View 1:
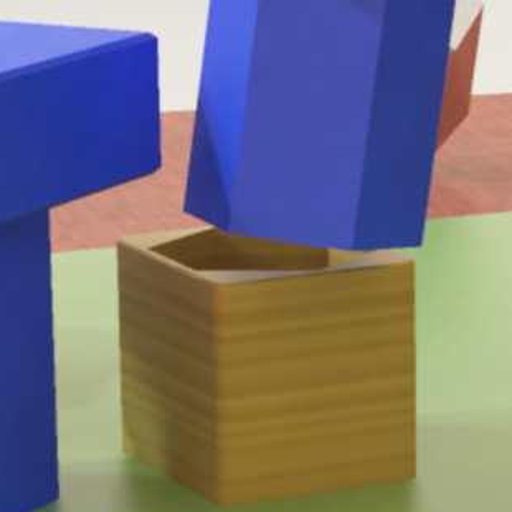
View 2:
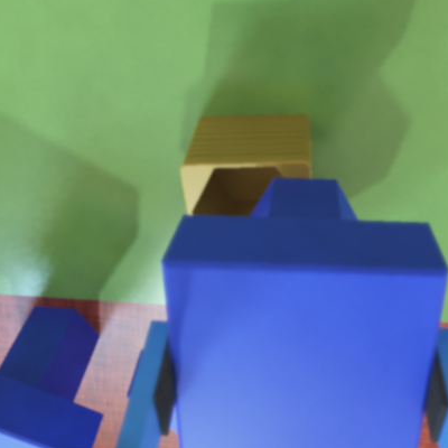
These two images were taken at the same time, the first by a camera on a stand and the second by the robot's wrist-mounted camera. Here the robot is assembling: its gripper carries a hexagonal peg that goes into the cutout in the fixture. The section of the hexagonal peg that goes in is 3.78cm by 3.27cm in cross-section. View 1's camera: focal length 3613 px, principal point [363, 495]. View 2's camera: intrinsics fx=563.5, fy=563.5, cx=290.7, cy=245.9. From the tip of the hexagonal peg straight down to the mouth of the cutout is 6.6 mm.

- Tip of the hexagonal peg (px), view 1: [302, 229]
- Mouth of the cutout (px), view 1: [263, 248]
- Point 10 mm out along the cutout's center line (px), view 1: [262, 187]
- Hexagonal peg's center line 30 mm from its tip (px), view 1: [327, 37]
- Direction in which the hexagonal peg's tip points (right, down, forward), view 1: [-0.13, 0.97, 0.20]
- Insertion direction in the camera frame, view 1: [0.01, 0.96, 0.28]
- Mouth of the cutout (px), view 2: [249, 211]
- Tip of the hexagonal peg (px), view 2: [303, 226]
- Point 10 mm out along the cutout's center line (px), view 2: [246, 229]
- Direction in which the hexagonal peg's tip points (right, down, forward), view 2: [0.03, -0.46, 0.89]
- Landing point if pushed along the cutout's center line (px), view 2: [303, 215]
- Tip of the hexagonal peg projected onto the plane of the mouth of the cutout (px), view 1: [302, 270]

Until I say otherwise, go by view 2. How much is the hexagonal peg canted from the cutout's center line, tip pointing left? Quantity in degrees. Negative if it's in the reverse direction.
-1

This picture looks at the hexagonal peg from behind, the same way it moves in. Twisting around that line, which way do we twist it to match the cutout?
Counterclockwise.

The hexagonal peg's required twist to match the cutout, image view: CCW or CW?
CCW

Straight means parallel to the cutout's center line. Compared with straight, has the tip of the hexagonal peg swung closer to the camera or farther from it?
farther

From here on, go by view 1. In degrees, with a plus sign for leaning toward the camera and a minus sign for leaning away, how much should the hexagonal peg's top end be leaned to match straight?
+4°

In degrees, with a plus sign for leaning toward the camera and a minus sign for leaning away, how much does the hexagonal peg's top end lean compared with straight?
-4°

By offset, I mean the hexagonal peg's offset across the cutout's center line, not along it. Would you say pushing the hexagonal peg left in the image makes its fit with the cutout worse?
No
